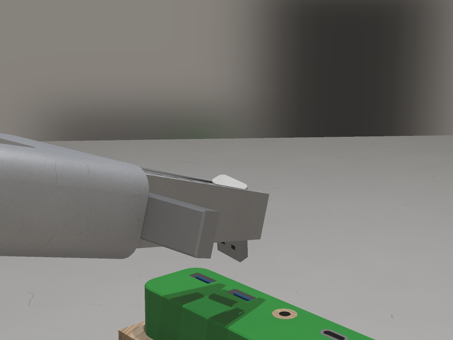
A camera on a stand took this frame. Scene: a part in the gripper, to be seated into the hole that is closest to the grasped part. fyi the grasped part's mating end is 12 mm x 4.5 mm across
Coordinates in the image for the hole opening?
x=241, y=294

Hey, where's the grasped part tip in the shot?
x=232, y=253

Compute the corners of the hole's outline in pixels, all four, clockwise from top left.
x=225, y=291, x=235, y=288, x=257, y=298, x=247, y=301

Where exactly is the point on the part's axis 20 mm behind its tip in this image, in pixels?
x=230, y=210

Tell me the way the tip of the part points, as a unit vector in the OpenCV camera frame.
[0.04, 0.85, 0.52]

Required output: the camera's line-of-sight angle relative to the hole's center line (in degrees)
67

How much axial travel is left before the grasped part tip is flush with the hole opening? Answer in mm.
18.2 mm

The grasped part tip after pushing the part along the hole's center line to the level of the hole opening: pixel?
x=232, y=298

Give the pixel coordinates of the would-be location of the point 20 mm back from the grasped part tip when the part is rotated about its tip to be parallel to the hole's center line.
x=233, y=203

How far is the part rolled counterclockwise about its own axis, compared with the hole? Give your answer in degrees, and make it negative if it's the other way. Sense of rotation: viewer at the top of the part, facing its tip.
5

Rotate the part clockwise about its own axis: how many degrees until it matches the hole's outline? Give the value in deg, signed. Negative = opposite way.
5

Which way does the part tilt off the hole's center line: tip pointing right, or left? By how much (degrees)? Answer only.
2 degrees right

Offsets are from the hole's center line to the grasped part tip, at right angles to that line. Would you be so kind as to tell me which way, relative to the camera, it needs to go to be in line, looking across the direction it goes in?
Away from the camera

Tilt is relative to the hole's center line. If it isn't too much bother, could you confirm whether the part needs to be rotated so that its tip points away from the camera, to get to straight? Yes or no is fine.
No

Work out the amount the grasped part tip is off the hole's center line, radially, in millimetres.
5.0
